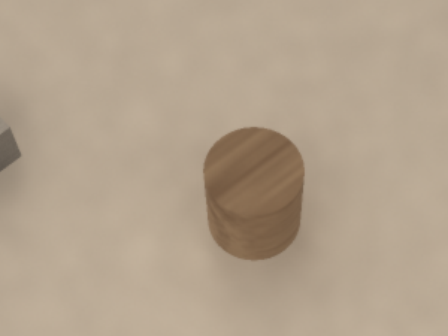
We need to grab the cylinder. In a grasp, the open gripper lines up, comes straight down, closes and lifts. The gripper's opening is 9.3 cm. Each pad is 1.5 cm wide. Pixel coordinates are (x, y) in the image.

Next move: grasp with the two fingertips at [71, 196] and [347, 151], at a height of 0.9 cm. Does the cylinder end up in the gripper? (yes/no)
yes
